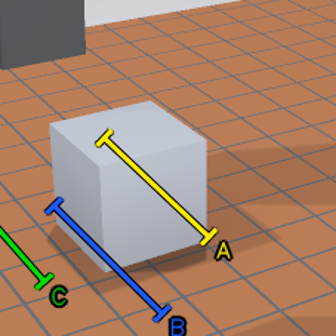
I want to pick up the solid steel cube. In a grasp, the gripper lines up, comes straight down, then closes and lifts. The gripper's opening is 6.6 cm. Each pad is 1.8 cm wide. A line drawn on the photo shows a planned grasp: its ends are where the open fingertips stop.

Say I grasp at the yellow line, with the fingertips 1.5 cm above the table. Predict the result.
It's held firmly, and lifts cleanly.
